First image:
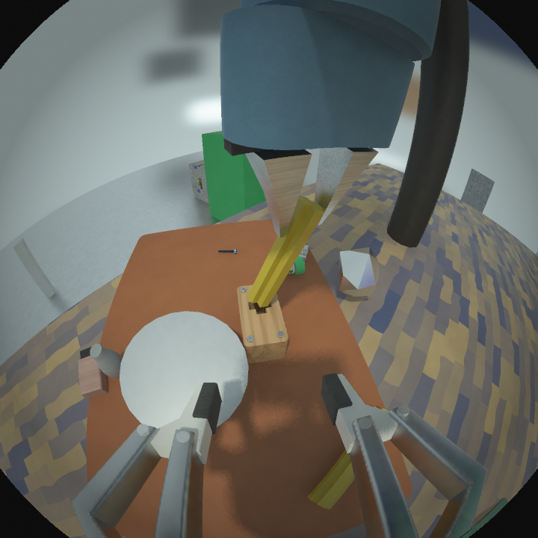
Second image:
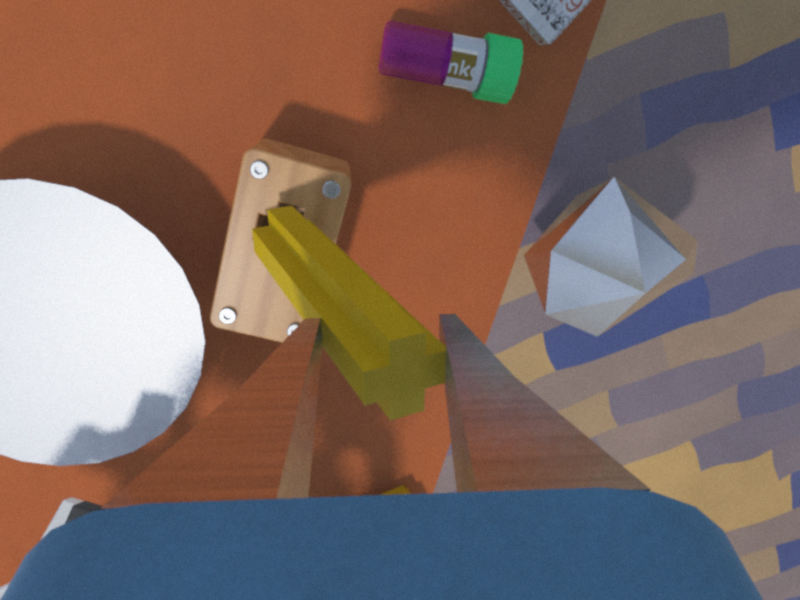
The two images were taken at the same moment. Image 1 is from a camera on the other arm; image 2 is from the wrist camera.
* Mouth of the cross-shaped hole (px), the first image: (260, 304)
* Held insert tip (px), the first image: (259, 298)
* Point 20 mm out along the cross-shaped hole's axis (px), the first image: (259, 287)
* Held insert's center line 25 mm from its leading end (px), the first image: (271, 275)
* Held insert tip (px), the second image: (282, 235)
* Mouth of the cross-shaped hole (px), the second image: (285, 233)
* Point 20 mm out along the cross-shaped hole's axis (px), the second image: (279, 250)
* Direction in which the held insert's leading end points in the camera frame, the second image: [-0.43, -0.40, 0.81]
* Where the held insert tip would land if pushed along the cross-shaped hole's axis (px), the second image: (284, 230)
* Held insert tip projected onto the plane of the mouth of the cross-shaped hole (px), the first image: (259, 303)

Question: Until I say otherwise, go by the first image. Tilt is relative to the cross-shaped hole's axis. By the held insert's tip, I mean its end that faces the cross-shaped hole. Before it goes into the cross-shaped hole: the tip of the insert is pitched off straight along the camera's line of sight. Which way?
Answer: Toward the lens

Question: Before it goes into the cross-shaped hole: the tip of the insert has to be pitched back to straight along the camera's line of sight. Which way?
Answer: Away from the lens

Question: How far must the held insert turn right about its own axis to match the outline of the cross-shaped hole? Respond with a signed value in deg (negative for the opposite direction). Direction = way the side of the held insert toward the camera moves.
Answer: -18.1

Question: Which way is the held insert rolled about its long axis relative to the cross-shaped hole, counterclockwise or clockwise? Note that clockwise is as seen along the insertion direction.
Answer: Counterclockwise

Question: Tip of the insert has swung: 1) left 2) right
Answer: 1

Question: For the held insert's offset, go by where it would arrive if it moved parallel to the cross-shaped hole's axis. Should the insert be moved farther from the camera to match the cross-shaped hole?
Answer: No

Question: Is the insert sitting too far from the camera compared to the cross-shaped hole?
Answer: Yes

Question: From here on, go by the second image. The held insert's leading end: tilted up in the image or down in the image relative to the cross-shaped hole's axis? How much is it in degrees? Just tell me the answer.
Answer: 5.7 degrees up

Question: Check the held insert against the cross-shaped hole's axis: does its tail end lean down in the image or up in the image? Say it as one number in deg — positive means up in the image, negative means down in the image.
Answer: -5.7
